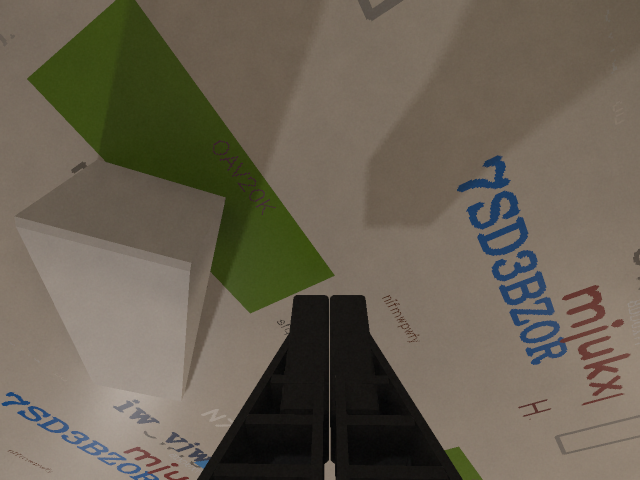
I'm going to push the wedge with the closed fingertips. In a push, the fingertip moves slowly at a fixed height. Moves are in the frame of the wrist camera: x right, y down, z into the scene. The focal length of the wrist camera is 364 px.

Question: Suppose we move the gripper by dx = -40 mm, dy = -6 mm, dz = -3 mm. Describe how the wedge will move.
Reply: It slides, and turns counterclockwise by about 25° (seen from above).

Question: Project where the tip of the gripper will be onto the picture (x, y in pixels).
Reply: [144, 296]

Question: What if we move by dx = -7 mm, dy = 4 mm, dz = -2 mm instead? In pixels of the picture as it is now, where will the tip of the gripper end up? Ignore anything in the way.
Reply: [298, 338]
